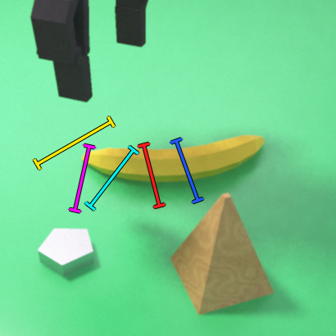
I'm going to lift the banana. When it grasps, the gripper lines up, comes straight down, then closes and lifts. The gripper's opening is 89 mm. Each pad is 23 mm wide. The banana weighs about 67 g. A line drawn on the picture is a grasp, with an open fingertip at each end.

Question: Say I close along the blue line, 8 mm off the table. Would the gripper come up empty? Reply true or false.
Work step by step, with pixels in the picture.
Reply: Open fingertips: [176, 140] and [197, 200]
Way in: clear.
The fingers overlap it by 16 mm from their tips.
Width at the pads: 29 mm
Once gripped, the pads press on it head-on.
Weight: about 67 g
Center of mass: [181, 159], 9 mm horizontally from the middle of where it's gripped
The pads can hold that.
Answer: false
